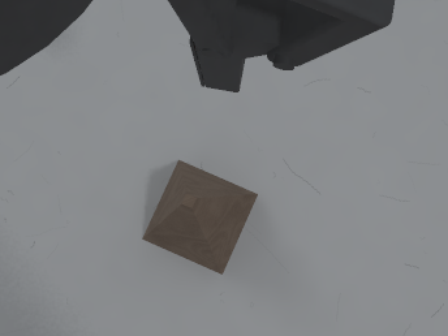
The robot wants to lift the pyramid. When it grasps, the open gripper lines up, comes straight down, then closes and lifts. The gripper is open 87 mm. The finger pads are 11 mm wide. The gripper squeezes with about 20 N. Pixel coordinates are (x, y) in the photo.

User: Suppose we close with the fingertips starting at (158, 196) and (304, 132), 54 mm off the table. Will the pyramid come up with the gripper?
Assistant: No
